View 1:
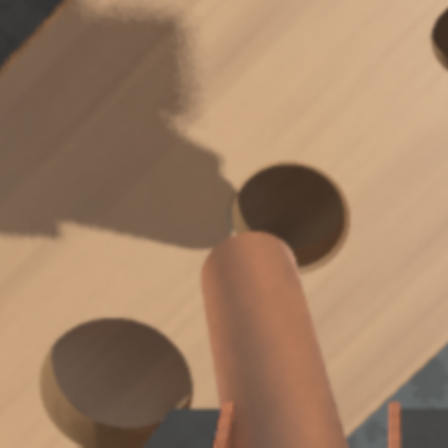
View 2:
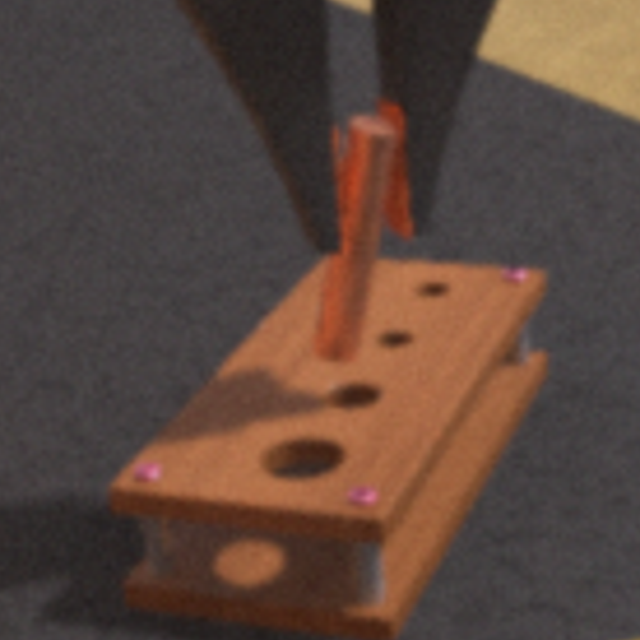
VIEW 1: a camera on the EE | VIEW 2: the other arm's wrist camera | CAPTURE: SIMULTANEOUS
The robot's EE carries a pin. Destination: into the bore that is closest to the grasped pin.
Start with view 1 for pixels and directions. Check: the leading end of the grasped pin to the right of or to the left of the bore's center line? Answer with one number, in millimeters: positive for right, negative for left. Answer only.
-2.8
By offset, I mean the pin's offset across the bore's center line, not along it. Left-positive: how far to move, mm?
-2.8 mm
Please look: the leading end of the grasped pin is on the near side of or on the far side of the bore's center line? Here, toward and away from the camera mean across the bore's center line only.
Far side
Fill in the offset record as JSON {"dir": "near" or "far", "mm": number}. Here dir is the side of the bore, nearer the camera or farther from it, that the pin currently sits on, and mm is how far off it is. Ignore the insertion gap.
{"dir": "far", "mm": 1.5}
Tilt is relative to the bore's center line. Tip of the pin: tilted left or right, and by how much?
Left by 13°
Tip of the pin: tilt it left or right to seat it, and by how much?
Right by 13°
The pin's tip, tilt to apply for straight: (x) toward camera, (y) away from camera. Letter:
y
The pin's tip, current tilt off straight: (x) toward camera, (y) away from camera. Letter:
x
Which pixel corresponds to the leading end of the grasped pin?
(248, 274)
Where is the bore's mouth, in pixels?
(288, 218)
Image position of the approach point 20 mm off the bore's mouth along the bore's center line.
(272, 316)
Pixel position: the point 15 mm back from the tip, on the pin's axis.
(270, 371)
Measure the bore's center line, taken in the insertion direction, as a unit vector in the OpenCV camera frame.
[0.00, -0.22, 0.97]
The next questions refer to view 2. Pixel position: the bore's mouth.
(351, 394)
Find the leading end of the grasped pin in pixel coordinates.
(335, 352)
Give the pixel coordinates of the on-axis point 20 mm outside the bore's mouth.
(343, 301)
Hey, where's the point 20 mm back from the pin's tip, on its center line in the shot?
(351, 257)
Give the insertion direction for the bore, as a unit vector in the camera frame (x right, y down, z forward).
[0.07, 0.89, 0.46]
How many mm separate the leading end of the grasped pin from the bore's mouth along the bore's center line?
10.4 mm
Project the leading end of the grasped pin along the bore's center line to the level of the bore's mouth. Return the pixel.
(339, 400)
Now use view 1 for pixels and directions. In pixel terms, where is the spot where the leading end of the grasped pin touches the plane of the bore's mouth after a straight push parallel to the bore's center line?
(258, 227)
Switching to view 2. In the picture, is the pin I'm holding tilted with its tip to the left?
Yes
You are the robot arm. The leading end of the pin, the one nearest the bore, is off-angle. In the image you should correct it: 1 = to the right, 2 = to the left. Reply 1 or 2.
1
